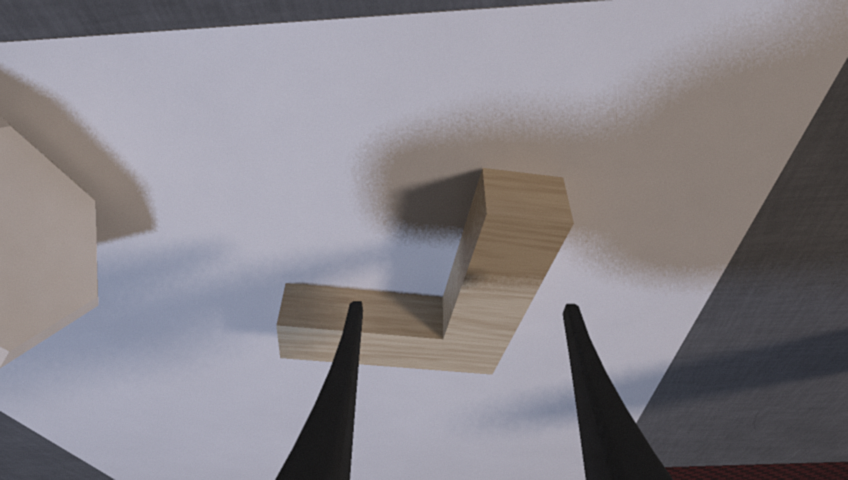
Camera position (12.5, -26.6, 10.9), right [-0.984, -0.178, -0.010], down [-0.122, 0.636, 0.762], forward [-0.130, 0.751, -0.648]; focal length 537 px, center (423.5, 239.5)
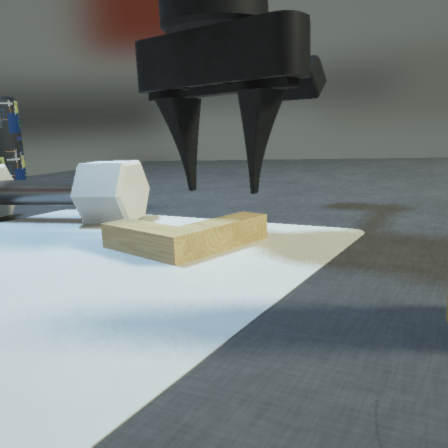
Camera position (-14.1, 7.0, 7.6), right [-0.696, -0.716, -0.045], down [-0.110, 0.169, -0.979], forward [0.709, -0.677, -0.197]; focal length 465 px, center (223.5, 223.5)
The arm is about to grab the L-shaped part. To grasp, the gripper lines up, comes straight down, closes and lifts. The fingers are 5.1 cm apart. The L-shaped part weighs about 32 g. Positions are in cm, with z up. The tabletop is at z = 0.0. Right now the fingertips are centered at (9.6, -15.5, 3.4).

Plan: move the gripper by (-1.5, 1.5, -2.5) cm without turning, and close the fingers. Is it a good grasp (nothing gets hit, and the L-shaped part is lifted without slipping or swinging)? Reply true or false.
true

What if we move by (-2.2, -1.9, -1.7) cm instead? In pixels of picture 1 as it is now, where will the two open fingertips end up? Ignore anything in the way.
(462, 216) and (664, 219)

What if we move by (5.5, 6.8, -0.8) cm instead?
(187, 377) and (335, 379)

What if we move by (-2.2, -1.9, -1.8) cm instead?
(463, 215) and (664, 217)

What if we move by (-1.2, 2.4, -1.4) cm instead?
(397, 314) and (563, 315)

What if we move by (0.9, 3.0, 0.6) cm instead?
(319, 376) and (497, 378)

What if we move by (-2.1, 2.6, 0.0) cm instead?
(425, 362) and (598, 364)

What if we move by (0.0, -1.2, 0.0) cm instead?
(367, 278) and (583, 280)

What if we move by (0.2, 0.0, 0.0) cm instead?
(355, 305) and (557, 307)
